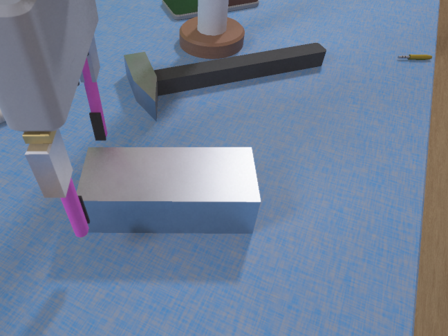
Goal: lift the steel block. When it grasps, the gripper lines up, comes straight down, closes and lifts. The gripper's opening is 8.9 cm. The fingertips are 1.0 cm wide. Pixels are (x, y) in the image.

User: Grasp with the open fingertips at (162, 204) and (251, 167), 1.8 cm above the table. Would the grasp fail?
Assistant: Yes
